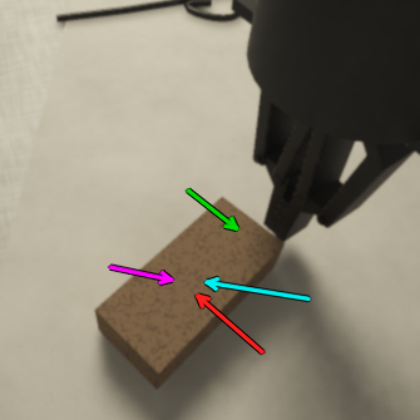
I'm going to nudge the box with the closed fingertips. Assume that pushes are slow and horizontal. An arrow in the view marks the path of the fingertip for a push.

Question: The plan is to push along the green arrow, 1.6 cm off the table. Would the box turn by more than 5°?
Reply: Yes
